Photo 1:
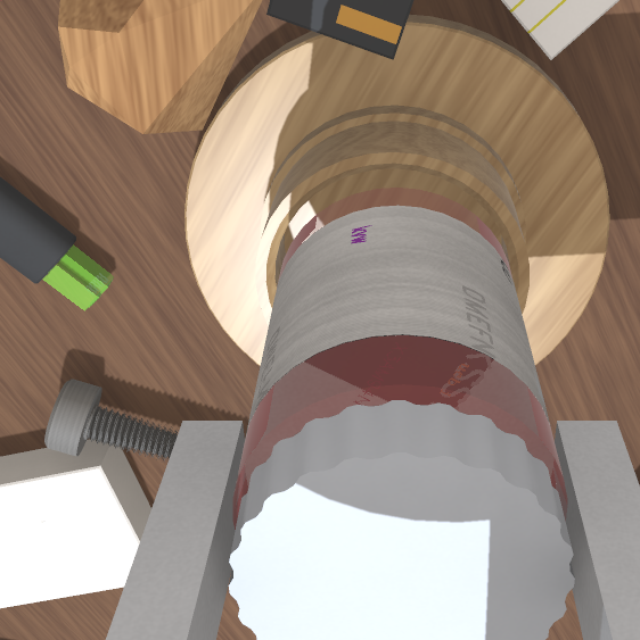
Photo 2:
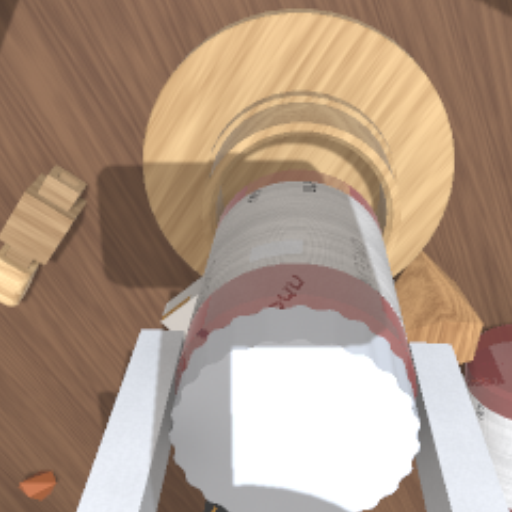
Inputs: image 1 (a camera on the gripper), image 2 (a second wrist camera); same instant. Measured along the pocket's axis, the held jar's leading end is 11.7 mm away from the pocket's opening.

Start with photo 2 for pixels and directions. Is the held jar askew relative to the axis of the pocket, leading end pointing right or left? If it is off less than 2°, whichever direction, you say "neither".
neither
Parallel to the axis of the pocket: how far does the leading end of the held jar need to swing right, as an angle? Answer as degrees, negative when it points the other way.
-1
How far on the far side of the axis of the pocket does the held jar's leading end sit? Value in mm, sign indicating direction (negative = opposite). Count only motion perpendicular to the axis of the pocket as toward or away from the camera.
4
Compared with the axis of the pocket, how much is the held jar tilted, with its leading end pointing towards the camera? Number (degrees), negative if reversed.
-1
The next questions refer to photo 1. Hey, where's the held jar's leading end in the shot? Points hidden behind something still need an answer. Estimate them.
(395, 292)
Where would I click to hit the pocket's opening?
(392, 284)
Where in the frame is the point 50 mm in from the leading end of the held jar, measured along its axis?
(398, 422)
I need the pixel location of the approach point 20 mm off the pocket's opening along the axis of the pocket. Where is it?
(392, 324)
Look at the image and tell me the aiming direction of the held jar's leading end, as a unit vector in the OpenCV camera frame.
[-0.01, -0.54, 0.84]
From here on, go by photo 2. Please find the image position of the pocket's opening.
(301, 220)
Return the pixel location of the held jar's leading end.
(298, 246)
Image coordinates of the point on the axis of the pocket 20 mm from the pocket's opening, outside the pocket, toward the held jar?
(302, 248)
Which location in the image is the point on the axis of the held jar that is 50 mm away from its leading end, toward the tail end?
(296, 331)
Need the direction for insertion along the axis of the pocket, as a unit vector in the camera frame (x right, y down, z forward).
[0.00, -0.52, 0.86]
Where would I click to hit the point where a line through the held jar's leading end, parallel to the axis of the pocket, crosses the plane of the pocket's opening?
(298, 230)
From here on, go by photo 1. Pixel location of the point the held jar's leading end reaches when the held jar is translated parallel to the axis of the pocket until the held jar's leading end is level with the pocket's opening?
(395, 270)
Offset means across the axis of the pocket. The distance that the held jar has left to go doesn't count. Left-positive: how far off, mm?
-1 mm
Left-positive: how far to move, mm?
1 mm
